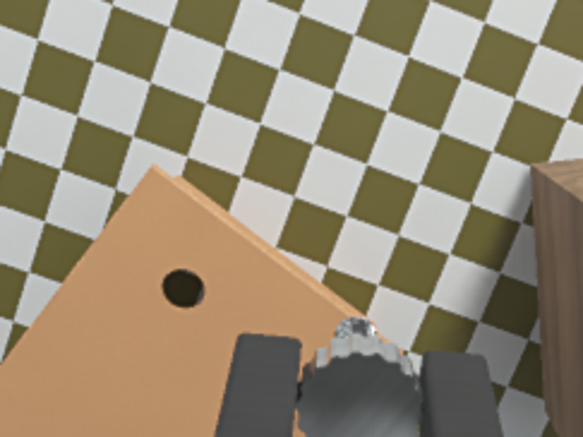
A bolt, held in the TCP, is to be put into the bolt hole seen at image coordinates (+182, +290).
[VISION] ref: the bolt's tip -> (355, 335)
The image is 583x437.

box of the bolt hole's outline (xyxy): [160, 268, 205, 311]
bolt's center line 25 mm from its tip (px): (360, 411)
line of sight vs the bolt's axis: 20 deg
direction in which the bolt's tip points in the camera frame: [-0.02, -0.23, 0.97]
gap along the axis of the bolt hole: 22.2 mm
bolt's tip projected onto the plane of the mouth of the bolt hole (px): (352, 289)
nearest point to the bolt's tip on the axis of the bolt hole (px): (155, 336)
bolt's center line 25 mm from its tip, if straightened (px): (360, 411)
